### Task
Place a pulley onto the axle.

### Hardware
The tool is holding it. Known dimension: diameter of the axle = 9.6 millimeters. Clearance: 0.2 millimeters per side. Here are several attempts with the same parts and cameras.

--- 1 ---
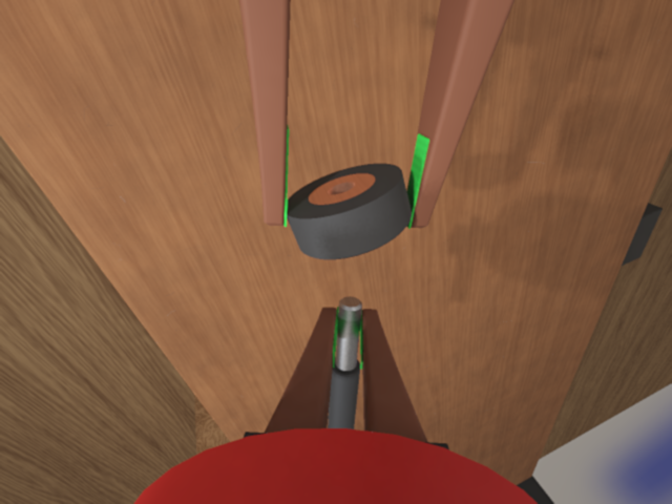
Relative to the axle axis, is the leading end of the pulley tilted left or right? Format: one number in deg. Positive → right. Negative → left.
20
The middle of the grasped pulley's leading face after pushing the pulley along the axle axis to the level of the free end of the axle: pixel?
(348, 300)
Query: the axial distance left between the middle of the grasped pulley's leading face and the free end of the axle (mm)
32 mm

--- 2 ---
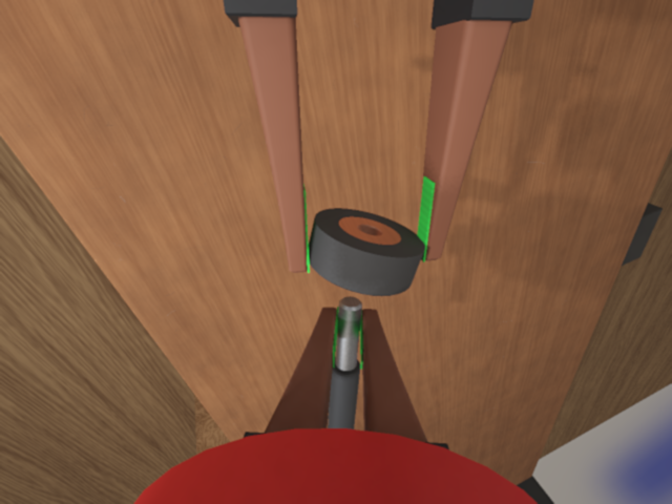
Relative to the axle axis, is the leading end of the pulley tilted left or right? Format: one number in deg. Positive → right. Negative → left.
-11
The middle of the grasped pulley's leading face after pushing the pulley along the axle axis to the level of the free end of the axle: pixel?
(356, 297)
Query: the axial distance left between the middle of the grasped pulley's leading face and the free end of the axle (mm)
15 mm

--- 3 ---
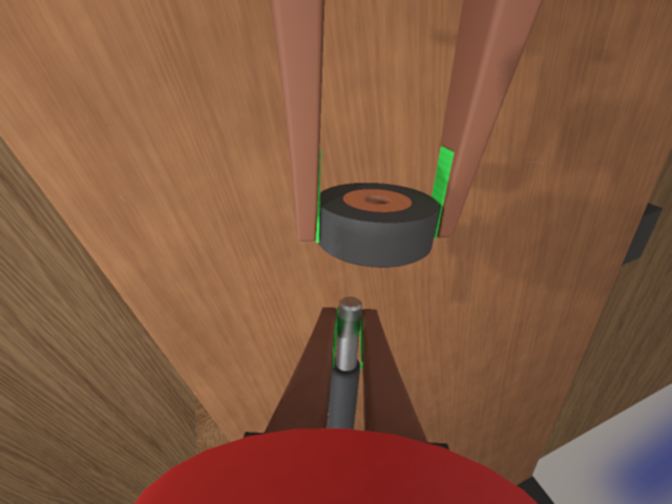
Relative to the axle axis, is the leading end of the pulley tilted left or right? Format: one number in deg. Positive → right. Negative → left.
1
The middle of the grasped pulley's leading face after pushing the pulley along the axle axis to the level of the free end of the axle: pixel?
(367, 300)
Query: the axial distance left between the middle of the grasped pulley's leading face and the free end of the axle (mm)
28 mm

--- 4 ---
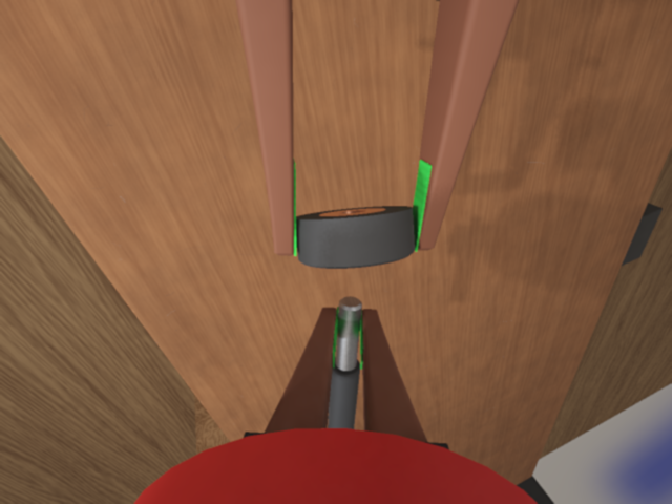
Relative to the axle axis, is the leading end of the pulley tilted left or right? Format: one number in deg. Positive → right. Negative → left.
9
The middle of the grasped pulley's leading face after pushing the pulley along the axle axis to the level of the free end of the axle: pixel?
(351, 305)
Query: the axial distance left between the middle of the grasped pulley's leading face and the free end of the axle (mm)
23 mm

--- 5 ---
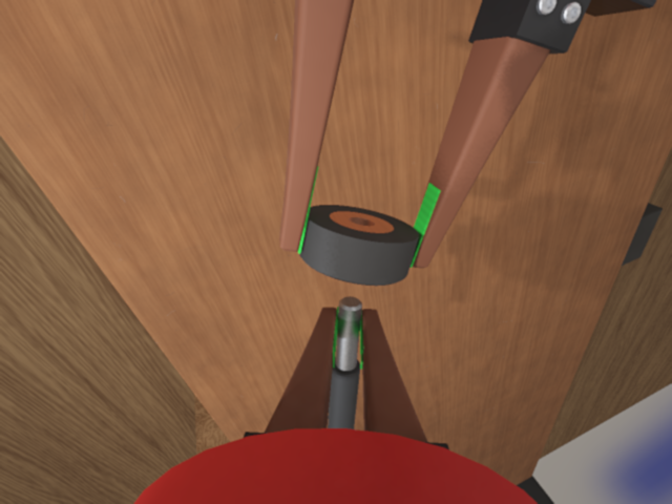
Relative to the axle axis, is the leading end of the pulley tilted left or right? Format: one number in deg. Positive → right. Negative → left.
-7
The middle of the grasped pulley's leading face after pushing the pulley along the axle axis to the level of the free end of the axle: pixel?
(350, 299)
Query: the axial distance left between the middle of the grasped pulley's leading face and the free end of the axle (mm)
18 mm

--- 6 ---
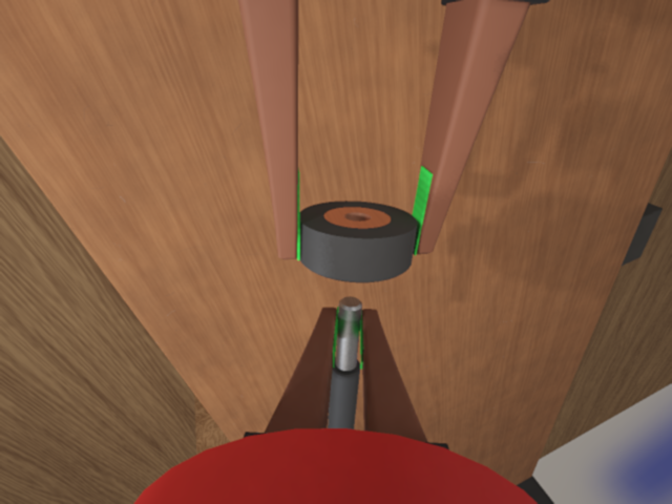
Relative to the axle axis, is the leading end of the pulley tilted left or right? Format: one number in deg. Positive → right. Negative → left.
1
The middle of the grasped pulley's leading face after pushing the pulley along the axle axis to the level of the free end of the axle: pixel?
(351, 301)
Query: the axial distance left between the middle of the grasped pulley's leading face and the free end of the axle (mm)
21 mm

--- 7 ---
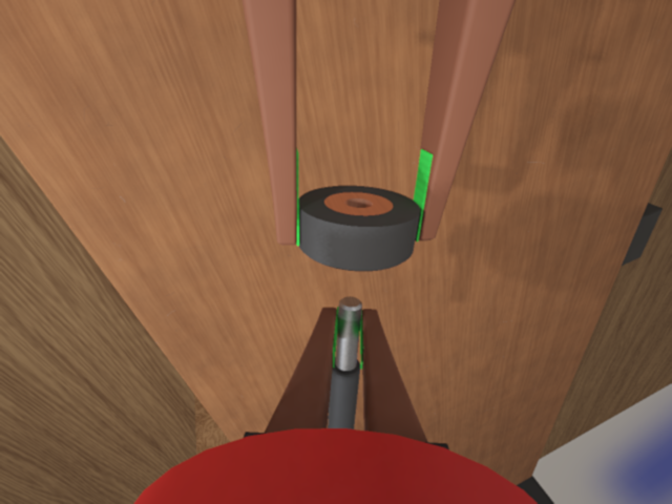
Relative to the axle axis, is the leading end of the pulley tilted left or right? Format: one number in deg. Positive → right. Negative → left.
0
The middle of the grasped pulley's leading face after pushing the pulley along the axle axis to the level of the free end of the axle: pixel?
(350, 301)
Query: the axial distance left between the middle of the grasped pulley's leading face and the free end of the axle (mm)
26 mm

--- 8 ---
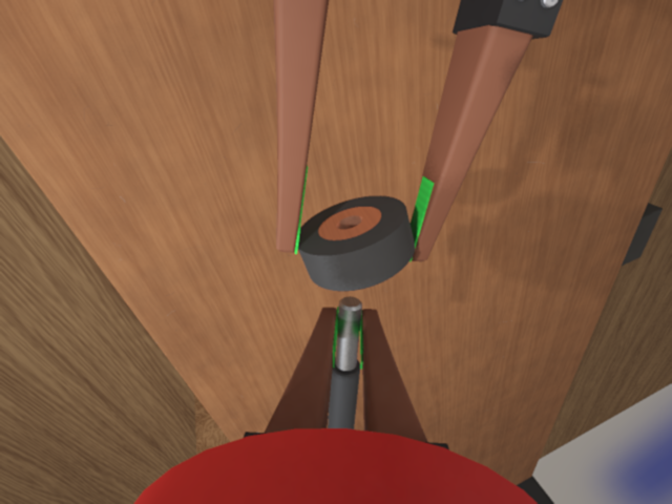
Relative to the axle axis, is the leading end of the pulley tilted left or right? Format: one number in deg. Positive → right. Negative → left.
19
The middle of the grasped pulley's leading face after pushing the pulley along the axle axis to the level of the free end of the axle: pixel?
(357, 296)
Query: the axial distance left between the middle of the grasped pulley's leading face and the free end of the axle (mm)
19 mm
